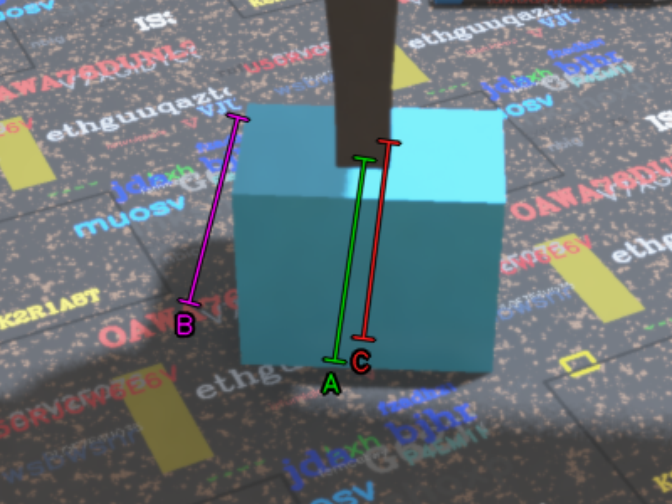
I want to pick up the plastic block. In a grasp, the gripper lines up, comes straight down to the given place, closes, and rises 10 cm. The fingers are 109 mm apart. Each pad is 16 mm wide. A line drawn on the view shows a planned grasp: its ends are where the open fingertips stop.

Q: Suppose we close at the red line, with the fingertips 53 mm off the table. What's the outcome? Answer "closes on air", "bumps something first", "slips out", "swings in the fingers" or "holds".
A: holds
